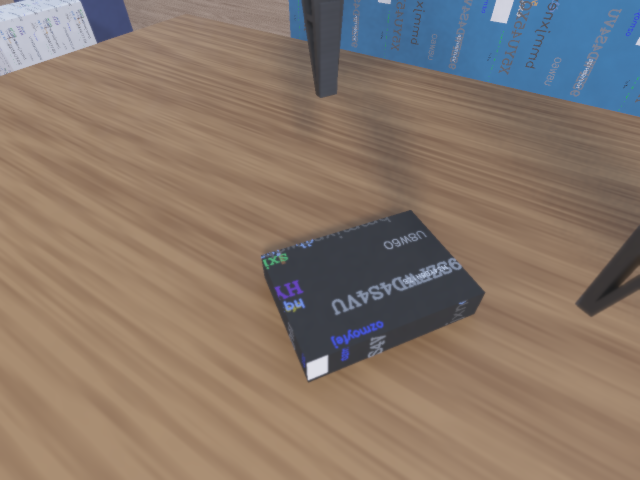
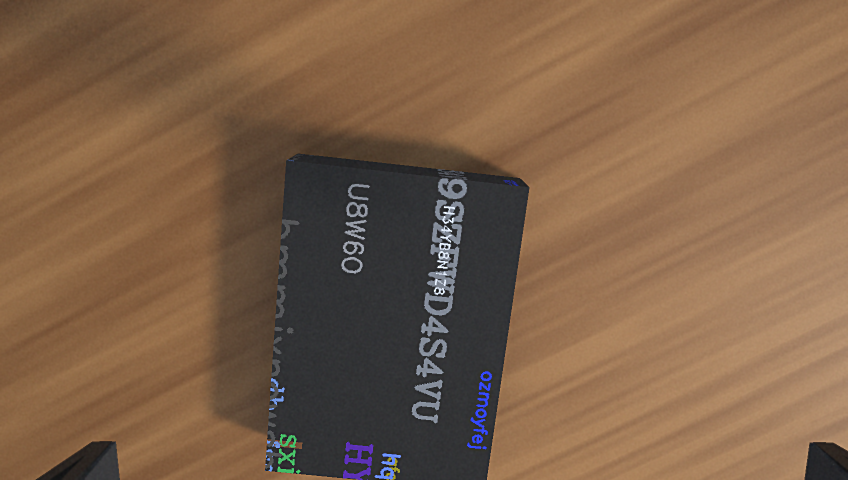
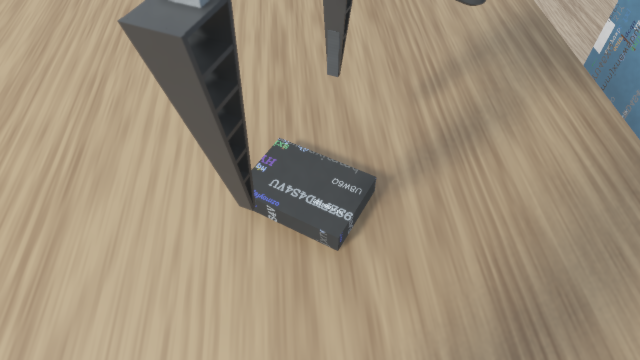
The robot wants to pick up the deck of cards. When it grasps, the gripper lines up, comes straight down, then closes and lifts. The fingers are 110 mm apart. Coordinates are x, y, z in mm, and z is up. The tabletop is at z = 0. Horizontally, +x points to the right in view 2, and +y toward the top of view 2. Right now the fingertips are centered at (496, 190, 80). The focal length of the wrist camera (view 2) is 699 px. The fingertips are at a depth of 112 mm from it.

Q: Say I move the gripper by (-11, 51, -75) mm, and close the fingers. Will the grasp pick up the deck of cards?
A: No.

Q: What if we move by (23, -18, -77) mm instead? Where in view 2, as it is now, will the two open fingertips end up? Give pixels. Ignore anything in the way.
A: (326, 372) and (727, 373)

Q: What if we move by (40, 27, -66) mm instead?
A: (386, 218) and (837, 219)

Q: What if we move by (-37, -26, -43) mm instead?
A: (44, 464) and (527, 464)

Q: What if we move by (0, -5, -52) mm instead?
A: (214, 366) and (685, 367)

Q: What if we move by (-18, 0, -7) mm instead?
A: (30, 442) and (681, 442)
